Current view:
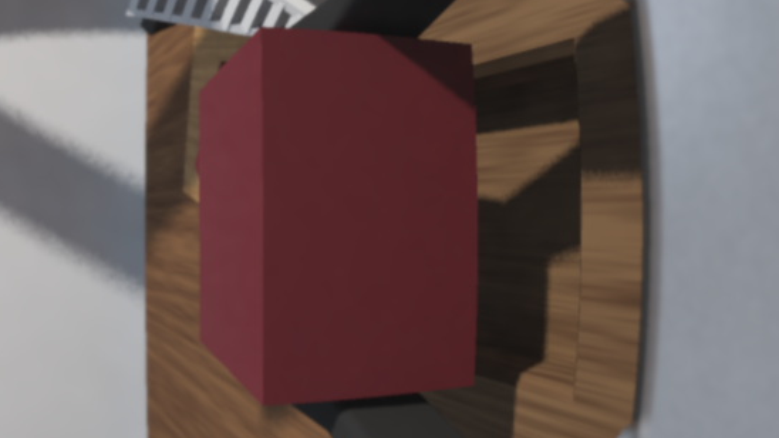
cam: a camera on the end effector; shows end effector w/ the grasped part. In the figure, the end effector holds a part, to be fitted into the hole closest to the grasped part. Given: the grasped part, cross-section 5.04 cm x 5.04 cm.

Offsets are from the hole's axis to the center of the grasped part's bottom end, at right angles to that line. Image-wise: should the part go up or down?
Down

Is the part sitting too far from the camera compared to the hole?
Yes

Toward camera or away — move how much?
3.4 mm toward the camera.

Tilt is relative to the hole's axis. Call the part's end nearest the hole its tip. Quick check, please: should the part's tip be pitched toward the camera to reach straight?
No
